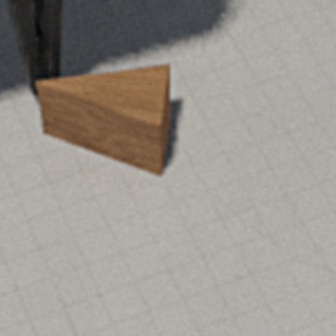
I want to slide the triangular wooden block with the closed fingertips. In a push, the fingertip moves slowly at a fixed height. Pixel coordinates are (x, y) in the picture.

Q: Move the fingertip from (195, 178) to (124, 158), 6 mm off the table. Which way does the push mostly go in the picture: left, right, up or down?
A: left

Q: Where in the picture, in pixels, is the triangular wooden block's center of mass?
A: (123, 116)

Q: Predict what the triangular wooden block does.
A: It slides, and turns clockwise by about 40° (seen from above).
